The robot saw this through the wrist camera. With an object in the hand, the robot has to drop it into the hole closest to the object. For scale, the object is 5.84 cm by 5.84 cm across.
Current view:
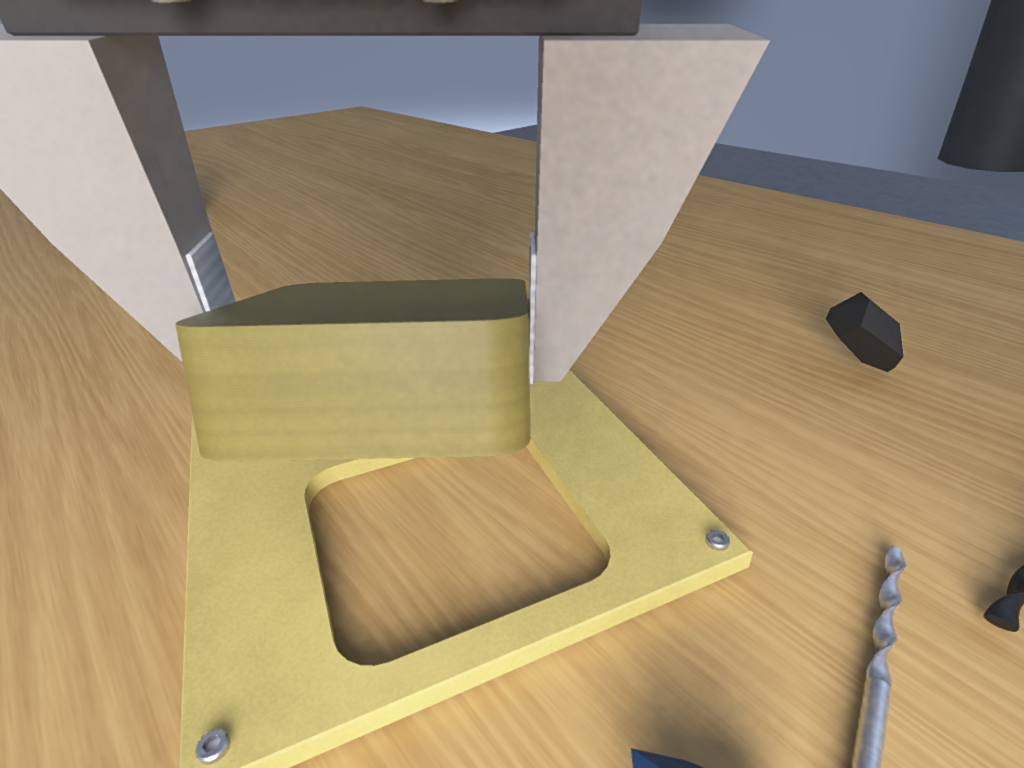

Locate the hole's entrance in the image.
(447, 516)
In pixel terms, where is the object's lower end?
(392, 403)
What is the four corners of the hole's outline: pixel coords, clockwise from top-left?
(300, 475), (512, 415), (626, 566), (341, 681)
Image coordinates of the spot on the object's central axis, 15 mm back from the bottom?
(386, 334)
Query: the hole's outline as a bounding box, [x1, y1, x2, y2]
[300, 415, 626, 681]
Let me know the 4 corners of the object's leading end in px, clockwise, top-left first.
(182, 462), (304, 370), (526, 365), (531, 455)
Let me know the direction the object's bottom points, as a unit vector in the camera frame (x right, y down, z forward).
[0.02, 0.96, 0.28]
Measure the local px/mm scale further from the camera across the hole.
3.0
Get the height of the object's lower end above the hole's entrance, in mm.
33.8
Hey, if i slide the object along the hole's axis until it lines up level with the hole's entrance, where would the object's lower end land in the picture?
(411, 515)
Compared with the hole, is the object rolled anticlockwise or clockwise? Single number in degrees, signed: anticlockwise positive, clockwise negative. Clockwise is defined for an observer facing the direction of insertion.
-24
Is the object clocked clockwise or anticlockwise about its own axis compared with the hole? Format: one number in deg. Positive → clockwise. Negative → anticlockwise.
24
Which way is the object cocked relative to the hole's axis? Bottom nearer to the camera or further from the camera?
Nearer
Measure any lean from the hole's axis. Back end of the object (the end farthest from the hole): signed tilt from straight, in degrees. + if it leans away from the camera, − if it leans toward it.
16°
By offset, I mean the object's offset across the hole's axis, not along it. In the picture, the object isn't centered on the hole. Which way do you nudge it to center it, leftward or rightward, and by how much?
Rightward, 8.5 mm
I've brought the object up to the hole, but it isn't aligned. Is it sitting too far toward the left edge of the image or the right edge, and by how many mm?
The left edge, 8.5 mm
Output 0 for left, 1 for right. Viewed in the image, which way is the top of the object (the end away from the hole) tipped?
1
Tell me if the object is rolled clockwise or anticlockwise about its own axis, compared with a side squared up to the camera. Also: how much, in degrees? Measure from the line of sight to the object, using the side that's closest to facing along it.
13 degrees clockwise
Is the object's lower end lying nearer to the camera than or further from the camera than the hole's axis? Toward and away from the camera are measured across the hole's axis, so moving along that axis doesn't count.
Further
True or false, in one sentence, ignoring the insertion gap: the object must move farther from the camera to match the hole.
False, it must not move farther from the camera.
